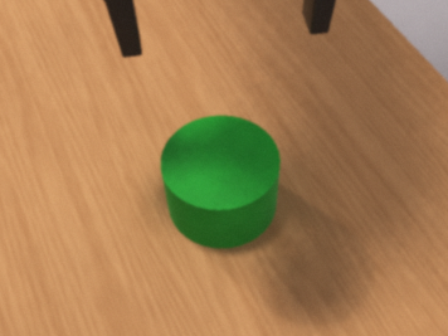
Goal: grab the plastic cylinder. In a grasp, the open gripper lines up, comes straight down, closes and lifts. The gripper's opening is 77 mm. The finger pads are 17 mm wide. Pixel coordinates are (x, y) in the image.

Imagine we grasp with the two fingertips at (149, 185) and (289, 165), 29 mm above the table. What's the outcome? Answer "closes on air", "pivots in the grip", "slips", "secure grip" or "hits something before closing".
secure grip
